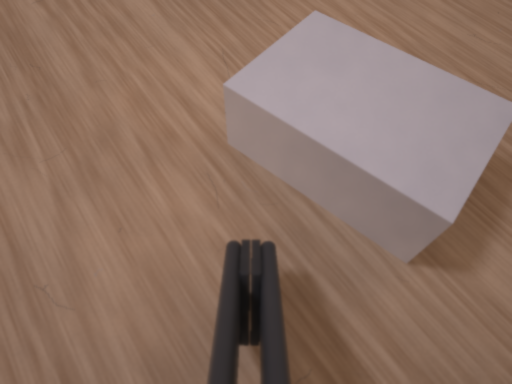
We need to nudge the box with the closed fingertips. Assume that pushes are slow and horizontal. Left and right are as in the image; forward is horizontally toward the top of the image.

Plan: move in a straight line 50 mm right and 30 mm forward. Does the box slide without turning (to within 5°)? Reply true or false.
false

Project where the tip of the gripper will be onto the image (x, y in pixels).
[413, 180]

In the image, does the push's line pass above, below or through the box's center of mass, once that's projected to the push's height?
Below it

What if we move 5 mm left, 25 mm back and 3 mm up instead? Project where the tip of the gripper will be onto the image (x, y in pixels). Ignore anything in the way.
[227, 379]
